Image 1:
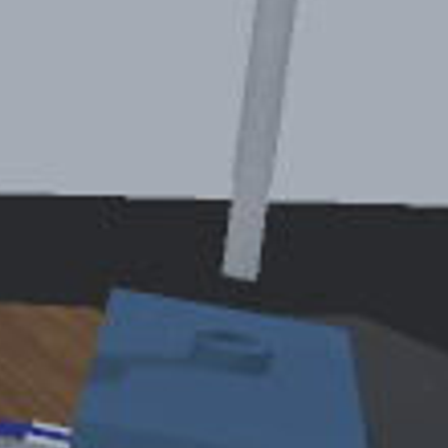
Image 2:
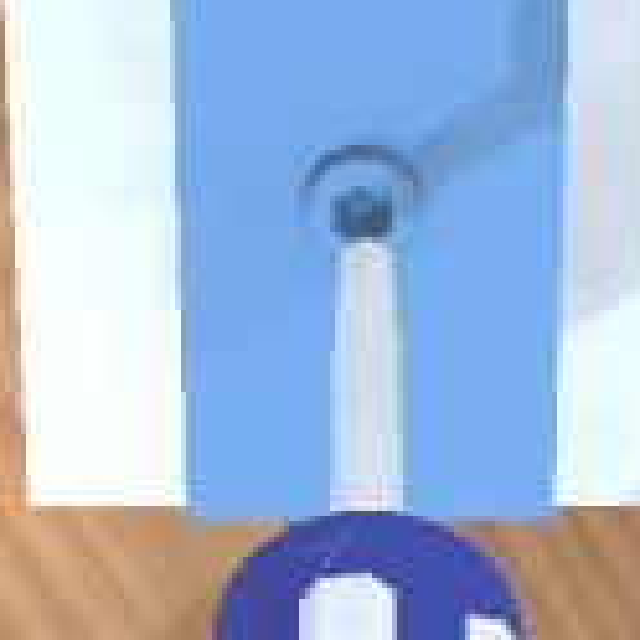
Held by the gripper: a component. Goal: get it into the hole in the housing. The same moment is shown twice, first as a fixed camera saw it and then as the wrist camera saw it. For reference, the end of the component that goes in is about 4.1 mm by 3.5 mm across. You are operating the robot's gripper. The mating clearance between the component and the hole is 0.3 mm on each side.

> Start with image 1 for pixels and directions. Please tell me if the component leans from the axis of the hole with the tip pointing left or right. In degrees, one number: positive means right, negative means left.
0

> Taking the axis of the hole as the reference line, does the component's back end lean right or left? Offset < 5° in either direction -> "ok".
ok

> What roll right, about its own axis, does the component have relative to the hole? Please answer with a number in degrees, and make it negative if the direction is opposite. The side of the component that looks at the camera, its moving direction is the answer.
0

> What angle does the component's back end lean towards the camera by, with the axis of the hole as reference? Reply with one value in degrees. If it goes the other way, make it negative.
0

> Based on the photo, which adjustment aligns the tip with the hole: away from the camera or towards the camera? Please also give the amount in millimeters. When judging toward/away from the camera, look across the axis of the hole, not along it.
0 mm

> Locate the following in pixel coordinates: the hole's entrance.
[233, 338]

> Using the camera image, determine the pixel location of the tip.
[239, 276]

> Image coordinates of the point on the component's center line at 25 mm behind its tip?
[270, 43]

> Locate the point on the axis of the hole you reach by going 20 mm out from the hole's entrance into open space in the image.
[258, 152]

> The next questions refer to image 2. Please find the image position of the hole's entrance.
[362, 215]

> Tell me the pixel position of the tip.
[366, 263]

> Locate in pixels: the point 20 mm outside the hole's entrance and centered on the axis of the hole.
[361, 363]

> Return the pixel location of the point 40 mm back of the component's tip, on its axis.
[367, 619]

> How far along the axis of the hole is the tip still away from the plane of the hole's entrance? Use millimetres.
7 mm

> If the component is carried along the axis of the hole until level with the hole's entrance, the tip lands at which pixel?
[366, 217]

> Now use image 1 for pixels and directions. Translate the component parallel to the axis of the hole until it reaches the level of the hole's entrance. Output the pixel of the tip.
[230, 337]

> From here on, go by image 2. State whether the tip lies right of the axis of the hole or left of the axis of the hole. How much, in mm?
0 mm

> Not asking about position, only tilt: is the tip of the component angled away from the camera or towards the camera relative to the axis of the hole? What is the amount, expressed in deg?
0°
